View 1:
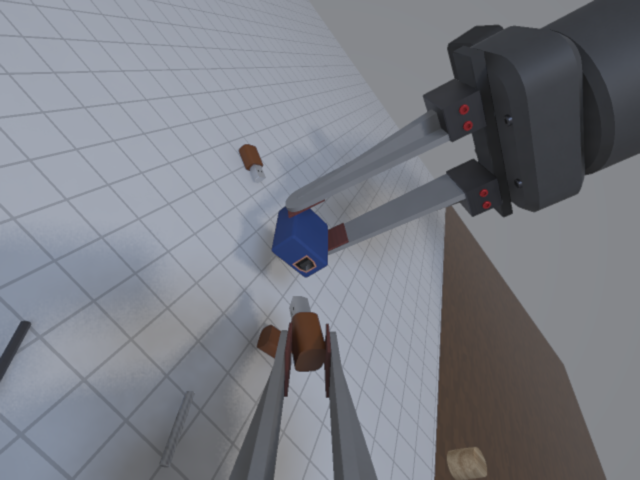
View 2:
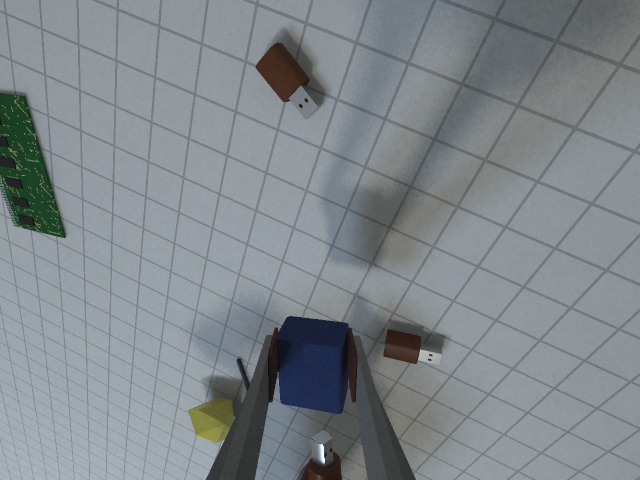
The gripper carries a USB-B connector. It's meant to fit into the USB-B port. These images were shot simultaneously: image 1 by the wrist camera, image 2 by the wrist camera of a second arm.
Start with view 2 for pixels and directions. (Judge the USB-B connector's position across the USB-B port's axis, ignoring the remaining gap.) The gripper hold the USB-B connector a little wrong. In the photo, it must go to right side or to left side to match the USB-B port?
Right side
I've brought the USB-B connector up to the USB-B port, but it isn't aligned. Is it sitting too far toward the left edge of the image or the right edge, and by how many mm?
The left edge, 2.0 mm
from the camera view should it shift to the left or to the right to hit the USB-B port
to the right
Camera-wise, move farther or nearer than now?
Nearer
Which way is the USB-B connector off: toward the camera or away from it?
Away from the camera, 1.2 mm.
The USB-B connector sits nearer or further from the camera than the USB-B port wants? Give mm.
Further, 1.2 mm.
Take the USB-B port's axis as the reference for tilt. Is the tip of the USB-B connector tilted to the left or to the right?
The tip is tilted to the left.
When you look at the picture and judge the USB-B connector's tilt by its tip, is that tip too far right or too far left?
The tip is too far left.
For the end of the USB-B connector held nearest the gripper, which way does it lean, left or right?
right
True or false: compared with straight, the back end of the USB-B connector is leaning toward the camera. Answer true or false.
true
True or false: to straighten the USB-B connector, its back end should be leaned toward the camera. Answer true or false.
false
